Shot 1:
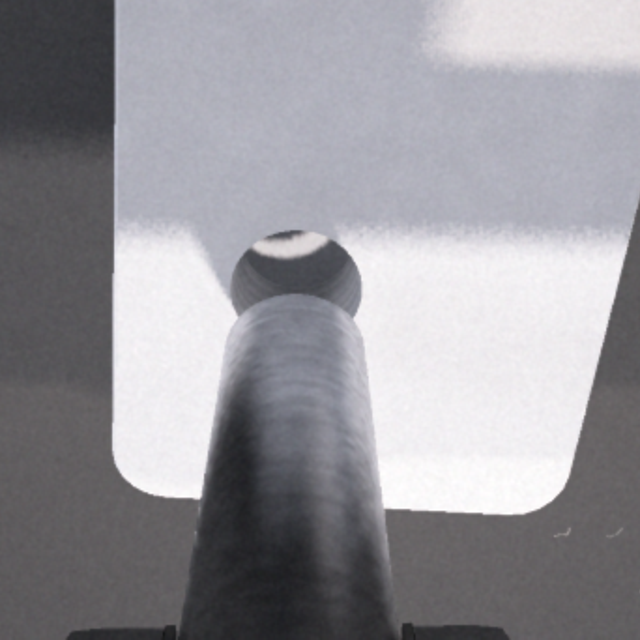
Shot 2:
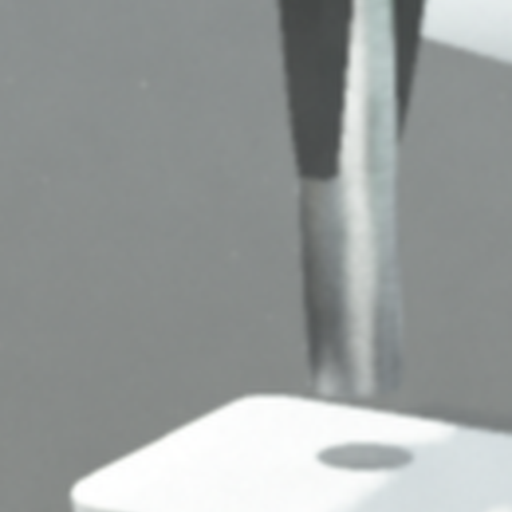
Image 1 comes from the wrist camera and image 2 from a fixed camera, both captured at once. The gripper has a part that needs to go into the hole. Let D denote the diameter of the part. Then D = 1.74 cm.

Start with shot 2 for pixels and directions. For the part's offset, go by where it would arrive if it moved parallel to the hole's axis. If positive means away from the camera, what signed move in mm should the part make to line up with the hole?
-0.7 mm
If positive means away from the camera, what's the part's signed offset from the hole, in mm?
+0.7 mm
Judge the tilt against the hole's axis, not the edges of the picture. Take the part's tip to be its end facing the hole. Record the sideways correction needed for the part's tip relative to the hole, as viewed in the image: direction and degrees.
Left, 3°
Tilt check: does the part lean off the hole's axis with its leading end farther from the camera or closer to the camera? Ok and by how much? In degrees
closer, 1 degree
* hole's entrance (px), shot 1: (296, 290)
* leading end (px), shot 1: (294, 354)
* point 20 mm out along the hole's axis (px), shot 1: (294, 375)
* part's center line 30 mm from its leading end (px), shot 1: (290, 561)
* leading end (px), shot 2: (355, 383)
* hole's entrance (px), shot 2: (363, 456)
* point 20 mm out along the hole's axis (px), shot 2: (364, 346)
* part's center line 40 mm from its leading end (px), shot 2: (346, 152)
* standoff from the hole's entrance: 13.1 mm
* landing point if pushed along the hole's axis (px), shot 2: (355, 455)
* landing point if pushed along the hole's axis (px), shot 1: (296, 301)
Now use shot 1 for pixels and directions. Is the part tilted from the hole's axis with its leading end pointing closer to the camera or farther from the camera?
closer
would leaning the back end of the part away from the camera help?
no
